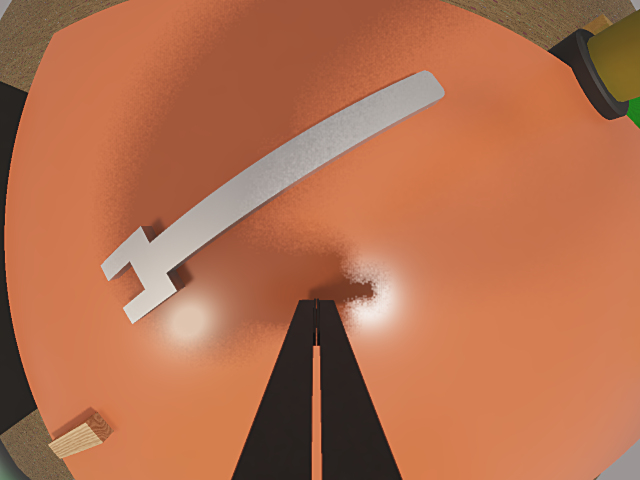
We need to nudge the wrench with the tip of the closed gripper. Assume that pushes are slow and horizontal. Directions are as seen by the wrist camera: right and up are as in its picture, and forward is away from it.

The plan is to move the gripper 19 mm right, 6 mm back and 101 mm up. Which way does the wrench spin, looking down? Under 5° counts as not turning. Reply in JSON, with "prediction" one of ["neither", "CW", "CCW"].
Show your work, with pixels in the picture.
The push goes from (316, 304) to (354, 95).
In the picture, it goes mostly up.
The center of mass is at (244, 195).
The push's line passes right of the center of mass.
Pushing up, right of the center of mass, turns it counterclockwise.
Answer: {"prediction": "CCW"}

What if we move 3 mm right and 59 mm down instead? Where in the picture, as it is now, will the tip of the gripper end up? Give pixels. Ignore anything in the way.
(322, 407)

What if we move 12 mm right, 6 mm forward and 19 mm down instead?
(340, 337)
